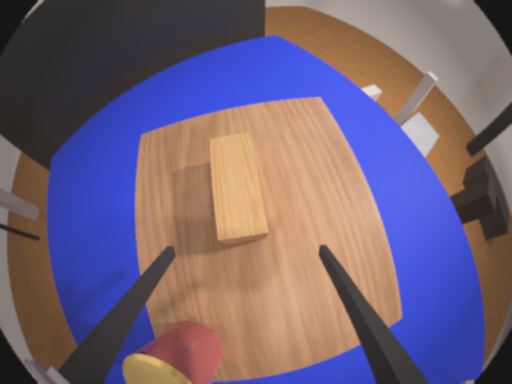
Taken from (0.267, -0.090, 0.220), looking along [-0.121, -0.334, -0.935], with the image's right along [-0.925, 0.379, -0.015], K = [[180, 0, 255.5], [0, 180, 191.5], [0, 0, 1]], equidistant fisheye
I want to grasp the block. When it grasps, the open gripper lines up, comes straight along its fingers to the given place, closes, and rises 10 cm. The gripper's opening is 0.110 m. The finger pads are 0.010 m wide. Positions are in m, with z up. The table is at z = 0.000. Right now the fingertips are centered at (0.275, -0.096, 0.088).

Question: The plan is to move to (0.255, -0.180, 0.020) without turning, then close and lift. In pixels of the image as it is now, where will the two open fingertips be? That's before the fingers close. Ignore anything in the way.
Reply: (196, 184) and (284, 182)

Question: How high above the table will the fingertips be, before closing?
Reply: 0.020 m

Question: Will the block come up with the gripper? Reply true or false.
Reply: true
